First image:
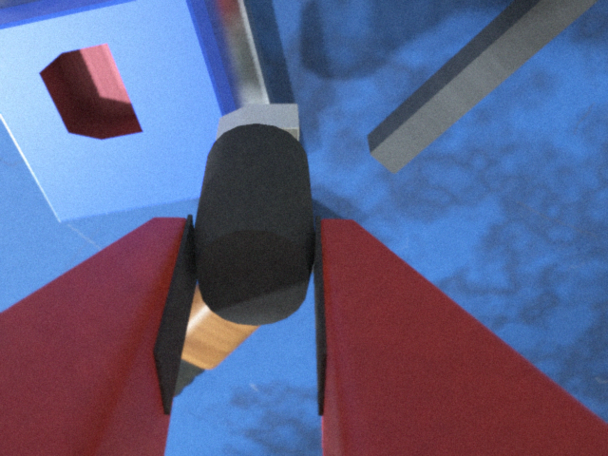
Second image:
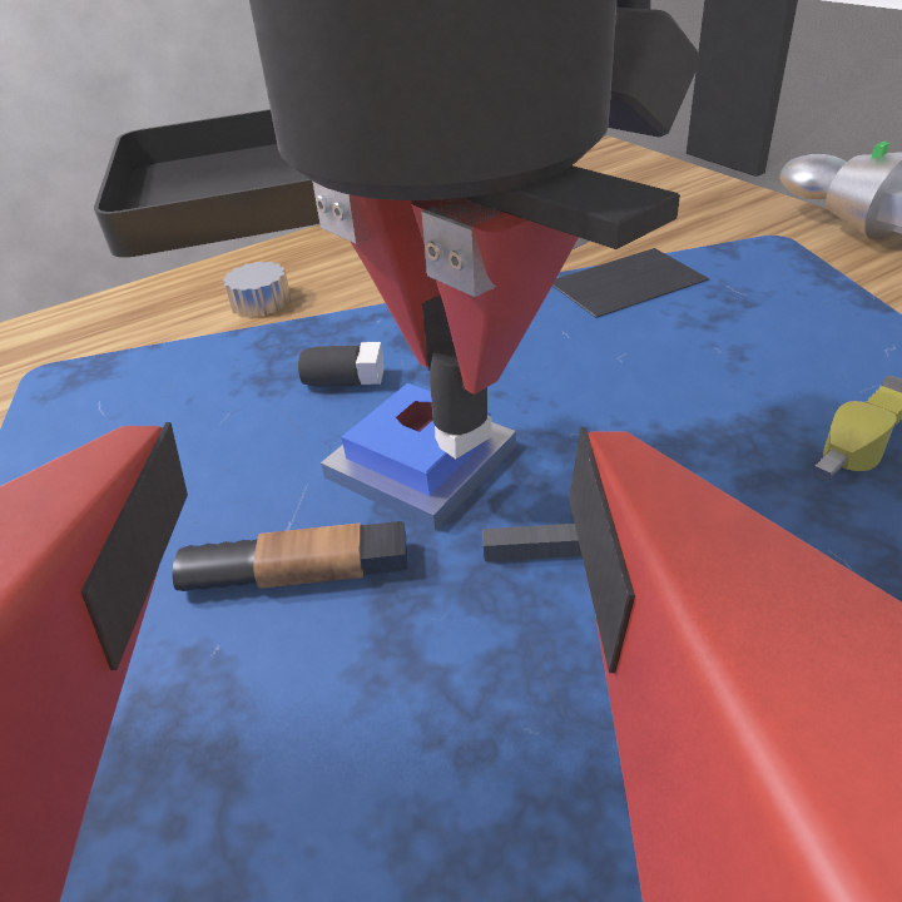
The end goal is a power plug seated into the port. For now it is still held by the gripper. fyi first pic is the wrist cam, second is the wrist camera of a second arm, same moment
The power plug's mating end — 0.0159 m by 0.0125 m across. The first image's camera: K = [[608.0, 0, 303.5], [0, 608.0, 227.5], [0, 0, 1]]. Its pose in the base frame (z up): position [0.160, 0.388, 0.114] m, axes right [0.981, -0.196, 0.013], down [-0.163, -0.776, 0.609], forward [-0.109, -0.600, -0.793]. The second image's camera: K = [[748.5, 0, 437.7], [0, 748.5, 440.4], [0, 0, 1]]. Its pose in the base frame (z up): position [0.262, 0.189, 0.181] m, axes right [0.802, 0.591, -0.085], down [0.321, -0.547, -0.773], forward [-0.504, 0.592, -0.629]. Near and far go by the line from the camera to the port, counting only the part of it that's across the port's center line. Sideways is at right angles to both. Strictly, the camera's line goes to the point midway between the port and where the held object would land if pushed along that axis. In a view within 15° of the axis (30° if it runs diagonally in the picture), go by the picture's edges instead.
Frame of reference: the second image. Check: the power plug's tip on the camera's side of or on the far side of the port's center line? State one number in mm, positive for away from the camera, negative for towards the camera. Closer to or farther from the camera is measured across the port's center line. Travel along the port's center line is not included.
-26.2

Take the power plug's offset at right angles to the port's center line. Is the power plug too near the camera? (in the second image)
Yes

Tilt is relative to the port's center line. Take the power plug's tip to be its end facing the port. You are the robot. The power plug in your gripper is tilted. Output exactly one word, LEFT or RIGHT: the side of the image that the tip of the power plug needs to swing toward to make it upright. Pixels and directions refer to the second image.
RIGHT

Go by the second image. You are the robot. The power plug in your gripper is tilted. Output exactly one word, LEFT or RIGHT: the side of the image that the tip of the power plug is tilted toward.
LEFT

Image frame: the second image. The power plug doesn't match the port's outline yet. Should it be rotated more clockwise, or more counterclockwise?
It should be rotated more counterclockwise.

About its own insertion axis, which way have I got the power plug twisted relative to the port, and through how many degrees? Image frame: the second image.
Clockwise, through 12 degrees.
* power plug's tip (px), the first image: [259, 147]
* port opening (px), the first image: [89, 97]
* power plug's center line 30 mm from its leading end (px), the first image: [254, 261]
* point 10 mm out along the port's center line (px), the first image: [72, 124]
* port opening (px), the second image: [419, 414]
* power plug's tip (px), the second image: [460, 439]
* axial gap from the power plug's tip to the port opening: 7.4 mm
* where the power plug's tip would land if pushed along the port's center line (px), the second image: [462, 456]
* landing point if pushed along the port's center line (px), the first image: [261, 126]

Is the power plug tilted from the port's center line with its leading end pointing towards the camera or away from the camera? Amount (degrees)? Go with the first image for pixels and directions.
away, 2°

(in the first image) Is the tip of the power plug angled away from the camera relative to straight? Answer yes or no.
yes
